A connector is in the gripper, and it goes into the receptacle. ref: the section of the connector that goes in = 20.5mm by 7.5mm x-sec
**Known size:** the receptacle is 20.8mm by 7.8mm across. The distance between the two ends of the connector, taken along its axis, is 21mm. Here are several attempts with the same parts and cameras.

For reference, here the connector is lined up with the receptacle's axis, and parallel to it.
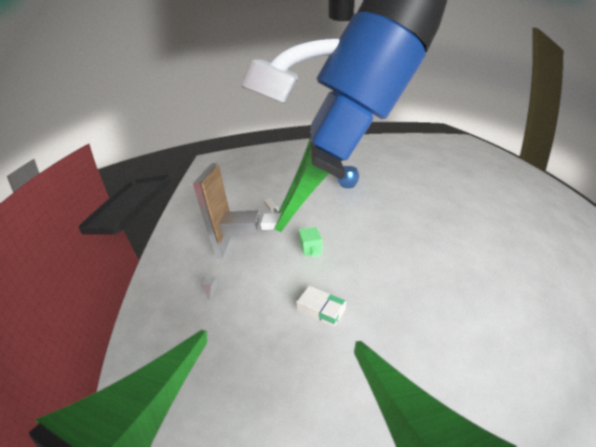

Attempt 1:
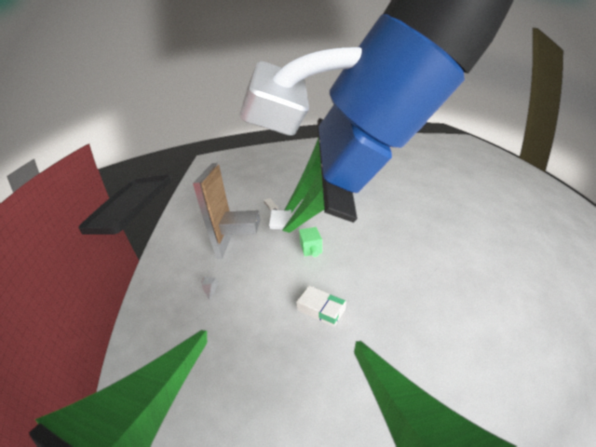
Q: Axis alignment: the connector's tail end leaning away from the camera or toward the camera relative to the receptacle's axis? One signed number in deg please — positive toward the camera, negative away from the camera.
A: -3
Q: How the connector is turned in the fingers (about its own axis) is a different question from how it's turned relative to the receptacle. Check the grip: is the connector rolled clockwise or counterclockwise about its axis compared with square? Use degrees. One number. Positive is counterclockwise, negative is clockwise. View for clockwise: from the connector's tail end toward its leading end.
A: 3
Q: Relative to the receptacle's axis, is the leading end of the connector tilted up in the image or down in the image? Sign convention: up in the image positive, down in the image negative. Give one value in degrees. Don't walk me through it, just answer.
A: 5

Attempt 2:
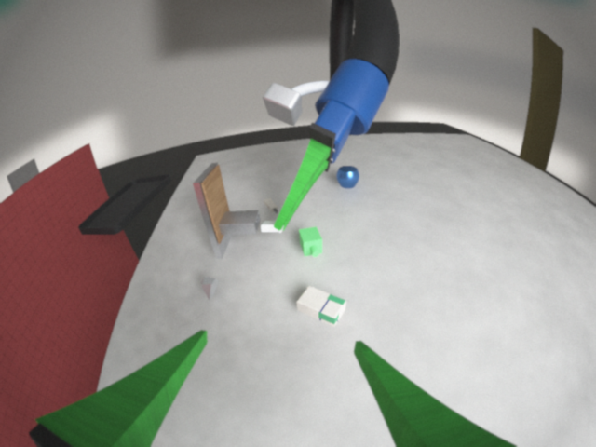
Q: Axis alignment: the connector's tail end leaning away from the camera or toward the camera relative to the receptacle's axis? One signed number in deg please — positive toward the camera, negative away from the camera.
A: 0
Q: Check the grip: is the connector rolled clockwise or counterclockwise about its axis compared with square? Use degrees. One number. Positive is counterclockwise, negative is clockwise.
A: 17
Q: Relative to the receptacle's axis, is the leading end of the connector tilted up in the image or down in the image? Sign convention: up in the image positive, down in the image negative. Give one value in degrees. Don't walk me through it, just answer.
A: 1

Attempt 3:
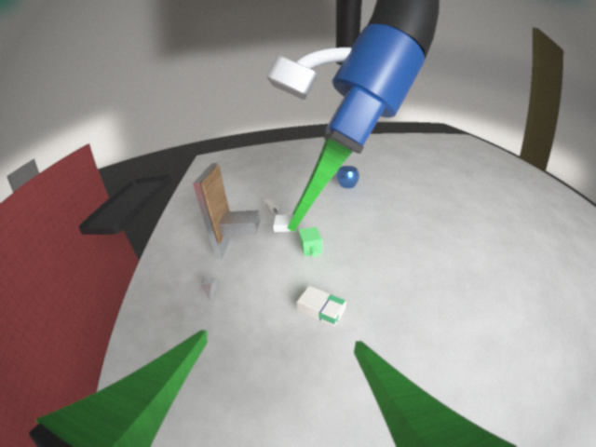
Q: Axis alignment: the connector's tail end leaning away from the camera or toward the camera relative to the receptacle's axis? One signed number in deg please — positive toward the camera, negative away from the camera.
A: 0
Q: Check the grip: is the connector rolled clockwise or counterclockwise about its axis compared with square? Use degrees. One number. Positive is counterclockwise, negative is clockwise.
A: 15
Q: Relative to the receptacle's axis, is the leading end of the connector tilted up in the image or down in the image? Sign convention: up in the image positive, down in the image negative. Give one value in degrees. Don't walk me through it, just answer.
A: -1

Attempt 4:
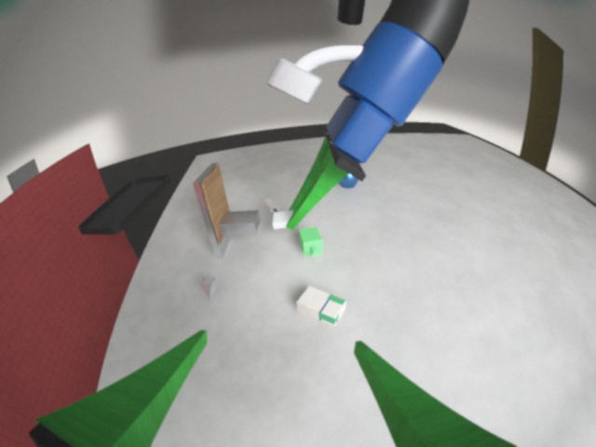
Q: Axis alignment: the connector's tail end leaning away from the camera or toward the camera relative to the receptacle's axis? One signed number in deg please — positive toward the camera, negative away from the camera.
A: -2
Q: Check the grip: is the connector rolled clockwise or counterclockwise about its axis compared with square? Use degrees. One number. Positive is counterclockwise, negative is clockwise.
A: 4
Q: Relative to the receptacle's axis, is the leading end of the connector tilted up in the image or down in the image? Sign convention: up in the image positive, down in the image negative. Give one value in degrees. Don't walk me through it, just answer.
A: -4

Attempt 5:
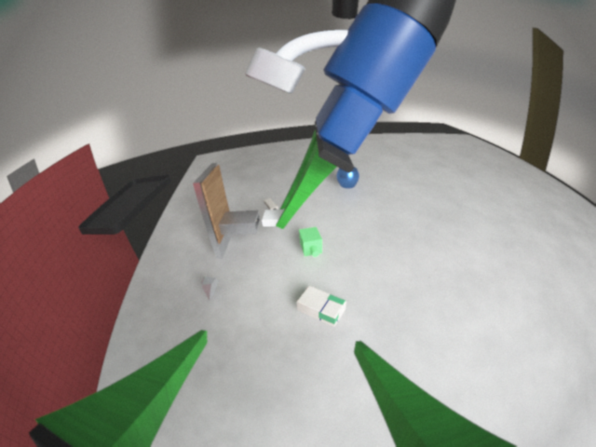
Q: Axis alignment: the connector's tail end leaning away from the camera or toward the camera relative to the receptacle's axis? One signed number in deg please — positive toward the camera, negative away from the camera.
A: 0
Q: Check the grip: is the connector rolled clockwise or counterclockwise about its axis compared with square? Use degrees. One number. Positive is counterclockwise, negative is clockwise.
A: 0
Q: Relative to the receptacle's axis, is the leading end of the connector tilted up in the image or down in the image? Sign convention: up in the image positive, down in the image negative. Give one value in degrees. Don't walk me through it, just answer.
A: 0

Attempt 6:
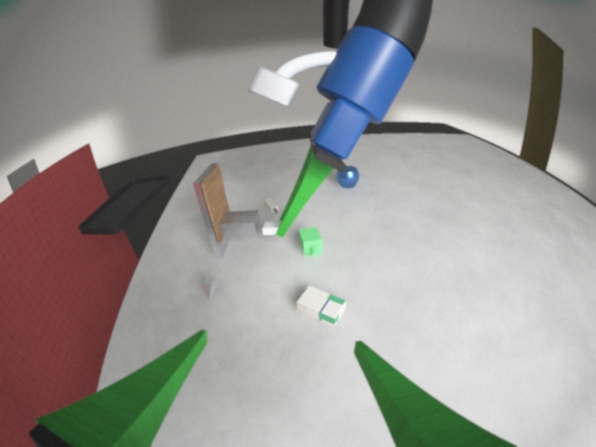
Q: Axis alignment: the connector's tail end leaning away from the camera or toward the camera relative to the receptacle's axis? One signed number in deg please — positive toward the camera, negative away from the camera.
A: -2
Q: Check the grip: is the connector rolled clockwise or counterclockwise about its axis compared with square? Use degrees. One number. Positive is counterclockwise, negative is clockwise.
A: -4
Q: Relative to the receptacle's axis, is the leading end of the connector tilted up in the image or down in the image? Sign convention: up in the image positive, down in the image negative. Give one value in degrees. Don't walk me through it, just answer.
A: -1

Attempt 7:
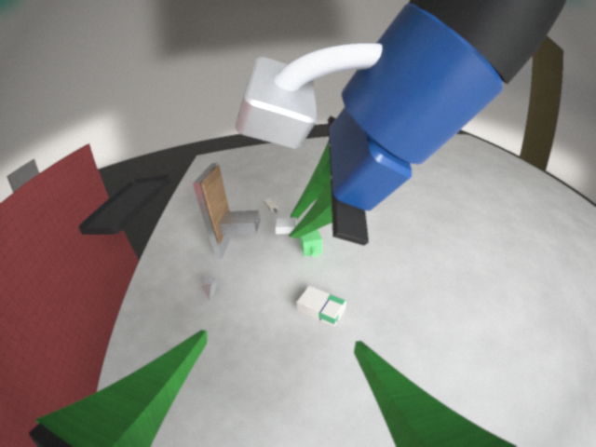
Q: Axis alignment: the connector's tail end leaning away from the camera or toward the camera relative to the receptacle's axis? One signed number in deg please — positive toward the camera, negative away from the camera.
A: -3
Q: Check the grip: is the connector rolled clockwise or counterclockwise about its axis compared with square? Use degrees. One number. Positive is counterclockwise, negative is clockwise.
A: -30
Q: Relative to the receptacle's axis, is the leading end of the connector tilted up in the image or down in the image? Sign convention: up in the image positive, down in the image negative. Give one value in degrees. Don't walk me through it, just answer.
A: -2
